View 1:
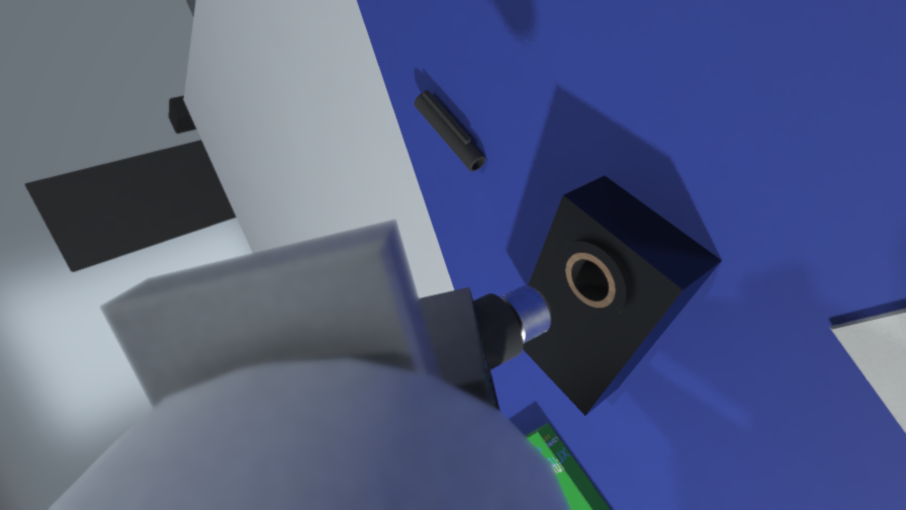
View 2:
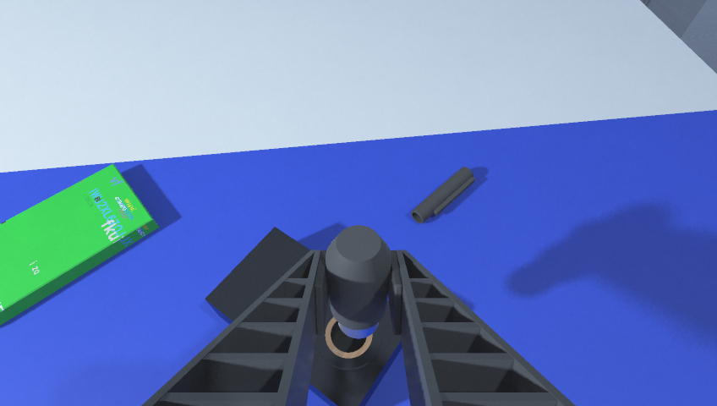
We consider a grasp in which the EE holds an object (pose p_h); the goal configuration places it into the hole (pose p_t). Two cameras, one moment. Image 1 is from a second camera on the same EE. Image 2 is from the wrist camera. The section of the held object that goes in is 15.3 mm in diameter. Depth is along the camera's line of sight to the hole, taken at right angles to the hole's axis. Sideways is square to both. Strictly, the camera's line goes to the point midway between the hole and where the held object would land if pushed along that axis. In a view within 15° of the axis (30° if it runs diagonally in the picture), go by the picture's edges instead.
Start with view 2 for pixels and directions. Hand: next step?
Swing the object's tail end 7 degrees closer to the camera, pivoting on its tip. Shift the object 4.3 mm left and 4.5 mm farther from the camera. Then push it straight in.
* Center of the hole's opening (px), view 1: (589, 280)
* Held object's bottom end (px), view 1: (539, 305)
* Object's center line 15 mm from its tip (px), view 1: (499, 325)
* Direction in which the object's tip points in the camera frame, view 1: [0.85, -0.35, 0.40]
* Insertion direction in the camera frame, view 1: [0.78, -0.39, 0.49]
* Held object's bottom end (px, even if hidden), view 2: (358, 321)
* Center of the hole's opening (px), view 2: (348, 333)
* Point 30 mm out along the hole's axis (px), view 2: (345, 308)
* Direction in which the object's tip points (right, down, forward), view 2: [0.00, 0.67, 0.75]
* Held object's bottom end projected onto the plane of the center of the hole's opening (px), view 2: (359, 343)
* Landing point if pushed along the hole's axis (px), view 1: (597, 269)
